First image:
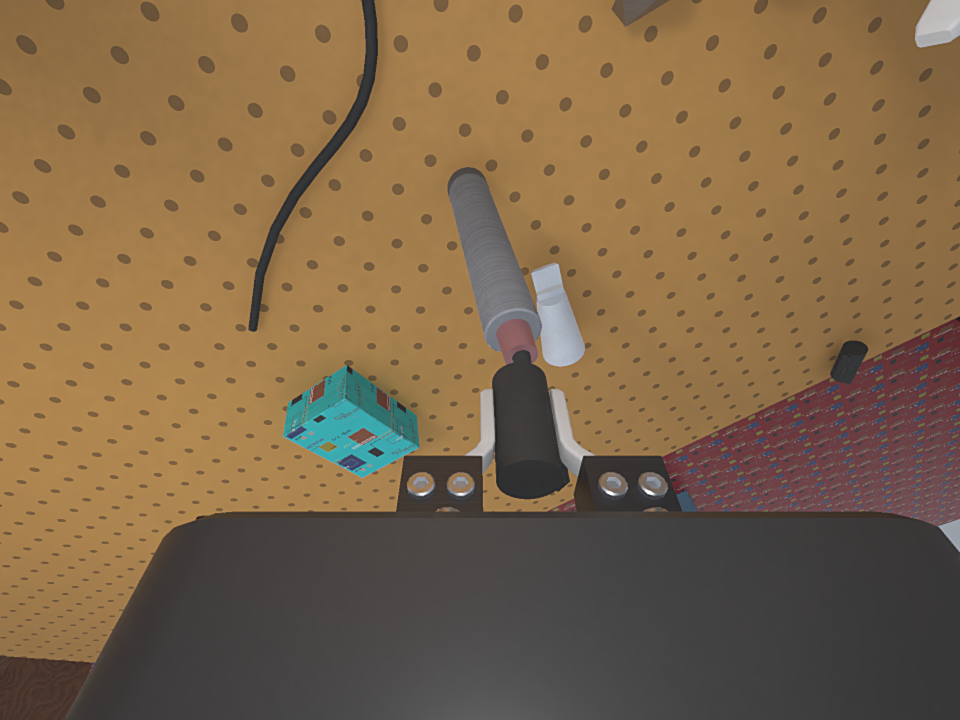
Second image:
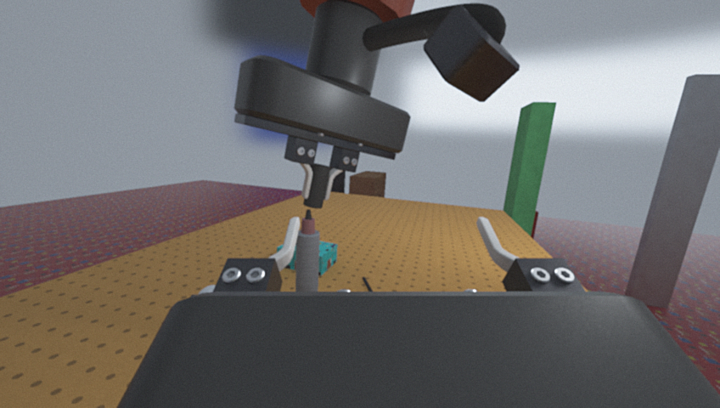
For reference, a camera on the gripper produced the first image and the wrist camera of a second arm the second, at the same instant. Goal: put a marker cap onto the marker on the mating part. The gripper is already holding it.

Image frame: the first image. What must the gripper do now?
Tilt the marker cap's back end 7° right and 7° away from the camera, pivoting on its leading end. Shift the marker cap 2.8 mm right and 1.6 mm away from the camera. Then slide it straight on.
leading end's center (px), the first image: (519, 381)
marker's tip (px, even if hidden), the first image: (527, 374)
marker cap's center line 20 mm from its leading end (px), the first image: (524, 436)
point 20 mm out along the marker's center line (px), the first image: (544, 430)
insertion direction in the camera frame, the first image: [-0.15, -0.71, 0.69]
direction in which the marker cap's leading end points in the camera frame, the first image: [0.00, -0.66, 0.75]
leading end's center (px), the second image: (312, 206)
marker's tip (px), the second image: (308, 209)
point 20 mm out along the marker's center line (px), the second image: (309, 184)
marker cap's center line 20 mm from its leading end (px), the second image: (317, 181)
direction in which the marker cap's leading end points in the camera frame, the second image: [-0.22, 0.96, 0.18]
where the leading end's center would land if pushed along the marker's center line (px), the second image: (312, 209)
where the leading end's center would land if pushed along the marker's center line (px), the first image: (516, 374)
